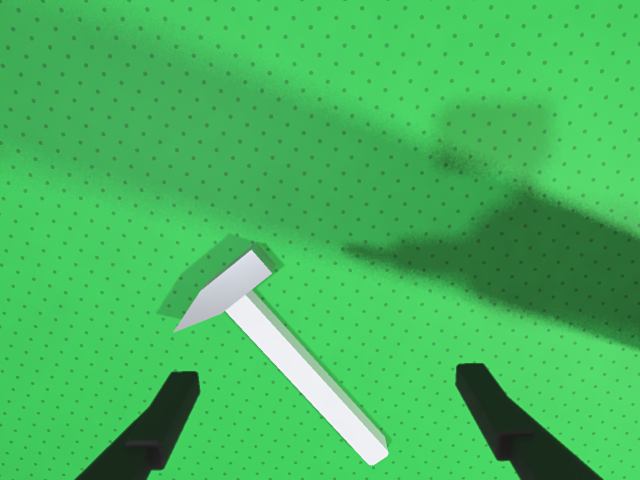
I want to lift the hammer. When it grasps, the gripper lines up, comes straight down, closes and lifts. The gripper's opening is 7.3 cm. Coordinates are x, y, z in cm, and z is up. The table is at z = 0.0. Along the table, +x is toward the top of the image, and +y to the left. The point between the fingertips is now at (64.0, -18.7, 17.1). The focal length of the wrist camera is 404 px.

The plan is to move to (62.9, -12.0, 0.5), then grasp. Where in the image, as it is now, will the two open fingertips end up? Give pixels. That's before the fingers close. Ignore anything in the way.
(172, 257) and (277, 254)

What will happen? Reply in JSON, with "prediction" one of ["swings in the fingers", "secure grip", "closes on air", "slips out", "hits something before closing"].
{"prediction": "slips out"}

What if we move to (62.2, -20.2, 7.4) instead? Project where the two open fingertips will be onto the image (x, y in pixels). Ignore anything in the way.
(283, 306) and (421, 302)

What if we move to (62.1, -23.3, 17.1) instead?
(358, 439) and (604, 432)

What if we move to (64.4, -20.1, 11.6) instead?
(270, 297) and (446, 292)

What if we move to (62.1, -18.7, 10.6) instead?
(244, 337) and (405, 332)

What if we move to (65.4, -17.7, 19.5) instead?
(114, 391) and (446, 382)

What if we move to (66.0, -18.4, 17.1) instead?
(183, 318) and (449, 310)

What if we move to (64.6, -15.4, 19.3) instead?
(23, 414) and (340, 406)
